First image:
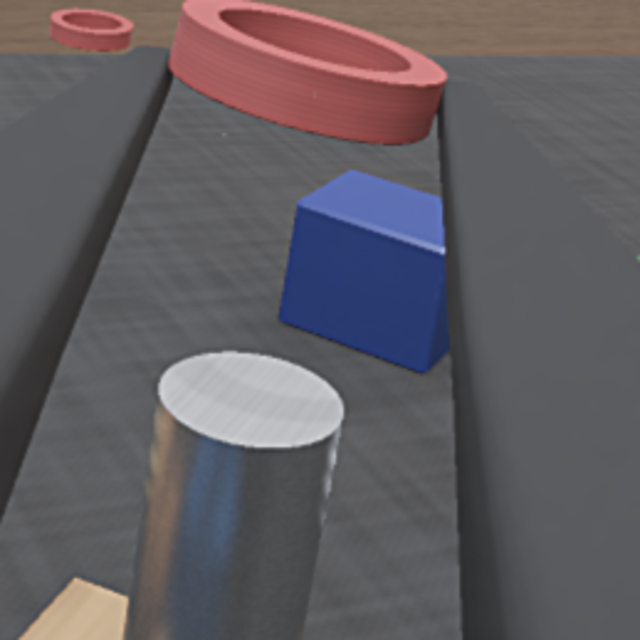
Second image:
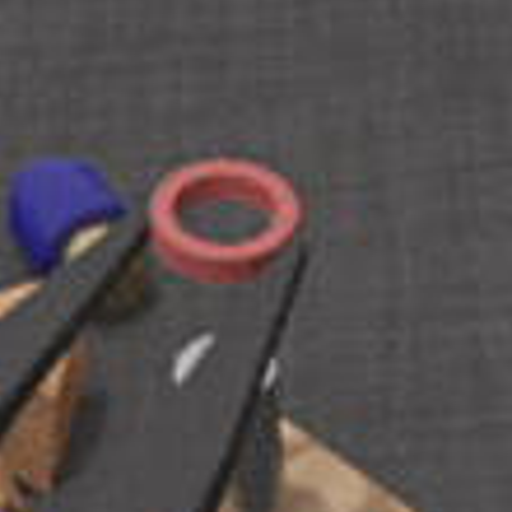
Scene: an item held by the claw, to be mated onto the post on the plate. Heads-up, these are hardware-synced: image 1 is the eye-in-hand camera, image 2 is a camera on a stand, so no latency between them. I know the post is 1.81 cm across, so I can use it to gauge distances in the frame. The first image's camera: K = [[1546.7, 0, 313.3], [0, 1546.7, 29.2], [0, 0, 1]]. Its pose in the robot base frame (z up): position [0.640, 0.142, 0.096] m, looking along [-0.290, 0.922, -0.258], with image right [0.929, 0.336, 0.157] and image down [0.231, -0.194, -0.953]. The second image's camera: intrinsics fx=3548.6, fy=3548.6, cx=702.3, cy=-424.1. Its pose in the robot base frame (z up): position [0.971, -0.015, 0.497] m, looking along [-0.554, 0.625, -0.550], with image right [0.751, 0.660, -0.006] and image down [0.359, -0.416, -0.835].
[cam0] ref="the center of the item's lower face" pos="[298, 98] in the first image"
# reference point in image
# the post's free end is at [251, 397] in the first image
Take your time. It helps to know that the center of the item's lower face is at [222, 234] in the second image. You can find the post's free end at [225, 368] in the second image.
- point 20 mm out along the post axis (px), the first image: [283, 207]
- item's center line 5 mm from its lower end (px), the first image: [312, 48]
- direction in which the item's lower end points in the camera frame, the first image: [-0.26, 0.95, 0.17]
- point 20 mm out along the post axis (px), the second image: [216, 288]
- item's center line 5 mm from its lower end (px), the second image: [224, 213]
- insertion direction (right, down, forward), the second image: [0.01, 0.84, 0.55]
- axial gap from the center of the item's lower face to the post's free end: 30 mm
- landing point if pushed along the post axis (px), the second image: [235, 352]
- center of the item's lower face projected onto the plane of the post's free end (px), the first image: [253, 376]

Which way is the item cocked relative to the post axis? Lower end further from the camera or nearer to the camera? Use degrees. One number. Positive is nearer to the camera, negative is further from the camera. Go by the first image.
5

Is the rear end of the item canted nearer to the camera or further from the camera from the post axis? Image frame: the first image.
further

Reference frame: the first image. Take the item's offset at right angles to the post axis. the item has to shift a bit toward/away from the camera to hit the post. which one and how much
toward, 4 mm

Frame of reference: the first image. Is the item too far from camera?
Yes

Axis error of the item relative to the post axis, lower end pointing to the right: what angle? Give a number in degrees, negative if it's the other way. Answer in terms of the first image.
-6

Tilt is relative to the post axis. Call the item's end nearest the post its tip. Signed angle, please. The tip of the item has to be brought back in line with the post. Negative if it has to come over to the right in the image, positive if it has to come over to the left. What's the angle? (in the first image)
-6°
